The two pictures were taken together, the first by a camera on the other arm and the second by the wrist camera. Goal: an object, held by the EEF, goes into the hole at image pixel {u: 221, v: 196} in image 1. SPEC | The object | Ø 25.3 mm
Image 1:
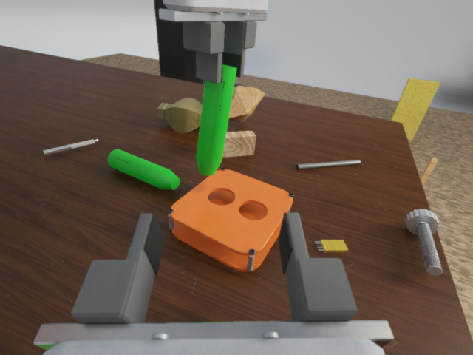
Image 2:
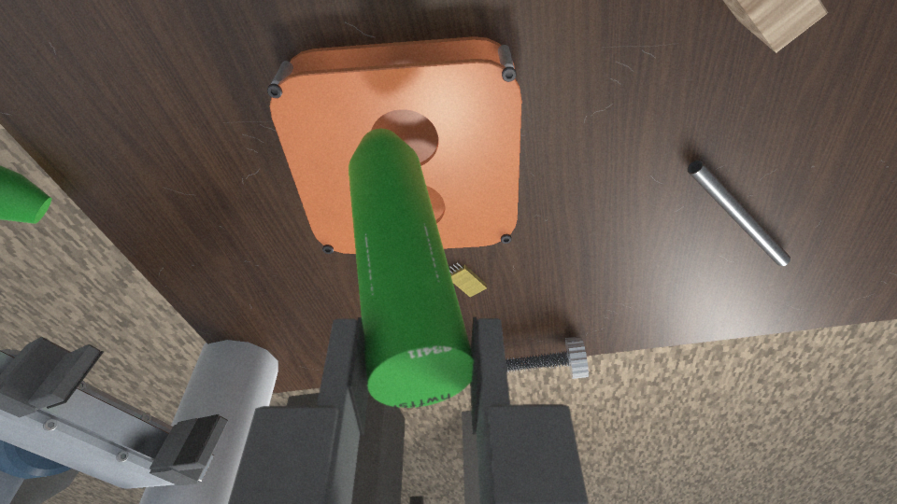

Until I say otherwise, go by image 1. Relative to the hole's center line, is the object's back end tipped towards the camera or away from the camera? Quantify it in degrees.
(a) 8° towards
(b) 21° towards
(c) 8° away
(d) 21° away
c
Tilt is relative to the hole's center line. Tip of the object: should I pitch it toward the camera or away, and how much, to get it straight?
Away, 8°
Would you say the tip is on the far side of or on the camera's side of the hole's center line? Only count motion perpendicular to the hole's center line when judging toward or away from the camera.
Far side
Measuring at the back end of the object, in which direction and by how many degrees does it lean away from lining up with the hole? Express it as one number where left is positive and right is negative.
-6°
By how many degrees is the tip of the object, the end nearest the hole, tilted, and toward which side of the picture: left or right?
6° to the left
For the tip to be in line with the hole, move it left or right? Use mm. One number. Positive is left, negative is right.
-15.4
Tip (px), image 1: (207, 172)
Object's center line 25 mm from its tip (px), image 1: (210, 149)
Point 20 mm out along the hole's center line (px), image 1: (222, 180)
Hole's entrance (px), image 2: (404, 140)
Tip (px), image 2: (380, 146)
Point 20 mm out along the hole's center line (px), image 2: (401, 167)
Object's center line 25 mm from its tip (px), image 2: (387, 186)
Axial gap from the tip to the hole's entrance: 27.1 mm
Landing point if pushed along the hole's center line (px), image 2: (386, 110)
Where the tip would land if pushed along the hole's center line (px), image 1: (206, 193)
